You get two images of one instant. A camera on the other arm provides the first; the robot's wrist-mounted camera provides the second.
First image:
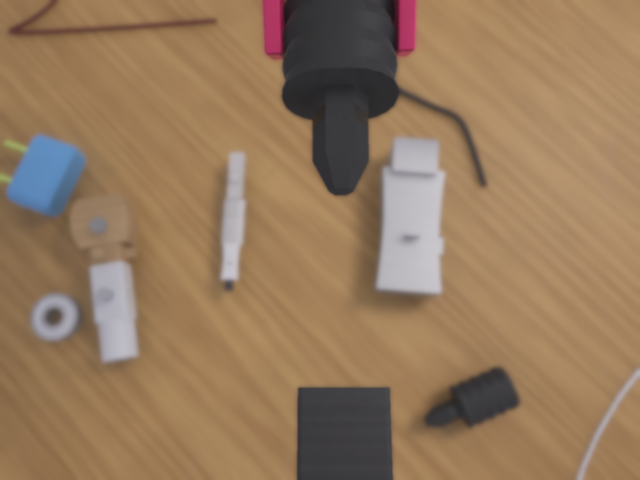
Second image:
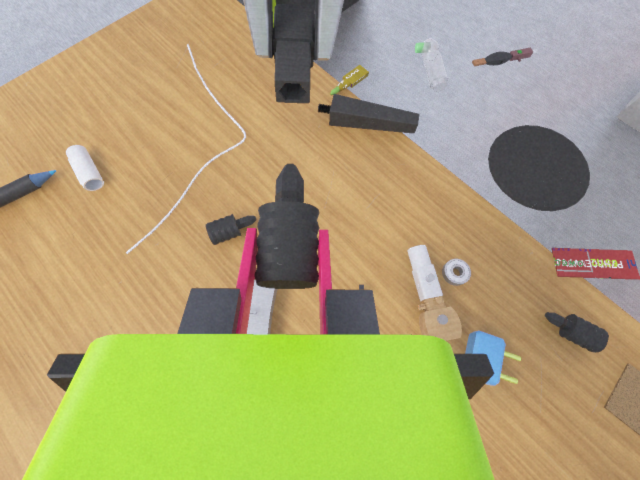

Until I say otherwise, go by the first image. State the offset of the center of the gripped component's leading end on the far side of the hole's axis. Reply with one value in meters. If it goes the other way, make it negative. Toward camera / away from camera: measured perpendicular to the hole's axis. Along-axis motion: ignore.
0.0000

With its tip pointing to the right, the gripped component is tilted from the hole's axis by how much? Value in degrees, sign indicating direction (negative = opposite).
0

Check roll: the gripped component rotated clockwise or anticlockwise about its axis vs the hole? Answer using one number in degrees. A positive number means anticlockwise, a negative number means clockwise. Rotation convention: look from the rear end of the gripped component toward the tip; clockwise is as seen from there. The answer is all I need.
0
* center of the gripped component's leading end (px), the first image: [341, 192]
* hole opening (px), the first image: [343, 387]
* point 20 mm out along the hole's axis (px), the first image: [342, 271]
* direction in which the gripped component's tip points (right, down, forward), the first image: [0.00, 0.96, -0.26]
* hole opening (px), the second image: [292, 92]
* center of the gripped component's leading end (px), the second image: [290, 166]
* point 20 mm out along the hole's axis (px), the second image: [291, 133]
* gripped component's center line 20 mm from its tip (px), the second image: [289, 213]
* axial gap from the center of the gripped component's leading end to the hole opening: 0.0350 m
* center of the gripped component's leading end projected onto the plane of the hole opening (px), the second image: [292, 92]
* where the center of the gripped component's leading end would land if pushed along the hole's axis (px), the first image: [343, 387]
